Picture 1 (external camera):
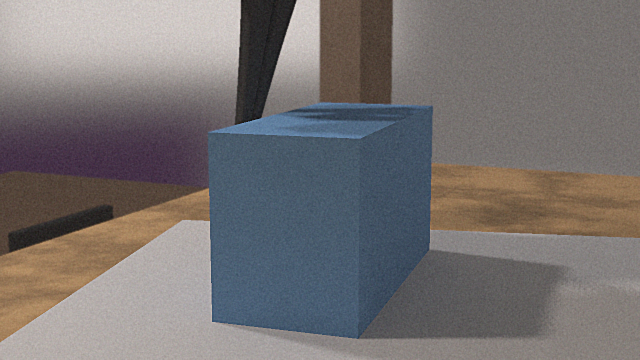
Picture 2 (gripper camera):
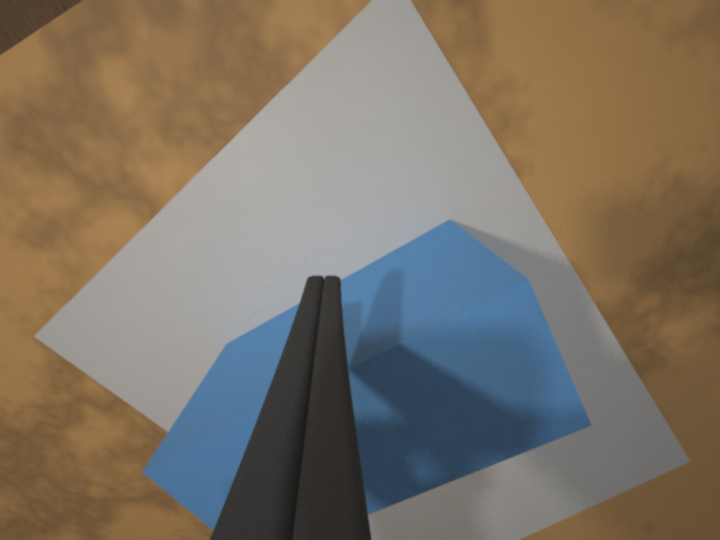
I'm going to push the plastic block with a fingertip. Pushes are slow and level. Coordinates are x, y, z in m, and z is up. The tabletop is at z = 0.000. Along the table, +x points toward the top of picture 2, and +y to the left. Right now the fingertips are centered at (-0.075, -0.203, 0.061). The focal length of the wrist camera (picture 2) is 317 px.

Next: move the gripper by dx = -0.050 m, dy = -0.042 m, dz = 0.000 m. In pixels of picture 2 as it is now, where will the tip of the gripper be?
(442, 402)

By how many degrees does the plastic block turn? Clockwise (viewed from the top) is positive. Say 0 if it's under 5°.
36

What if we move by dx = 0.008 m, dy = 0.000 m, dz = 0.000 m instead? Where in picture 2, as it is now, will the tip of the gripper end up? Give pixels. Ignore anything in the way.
(323, 256)

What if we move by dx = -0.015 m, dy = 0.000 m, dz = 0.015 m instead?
(321, 349)

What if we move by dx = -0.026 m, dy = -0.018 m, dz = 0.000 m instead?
(381, 350)

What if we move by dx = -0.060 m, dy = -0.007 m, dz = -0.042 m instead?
(351, 356)

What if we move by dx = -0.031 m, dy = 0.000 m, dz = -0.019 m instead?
(331, 333)

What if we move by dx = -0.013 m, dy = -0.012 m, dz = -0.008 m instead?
(361, 305)

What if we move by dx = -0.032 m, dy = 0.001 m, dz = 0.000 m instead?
(324, 364)
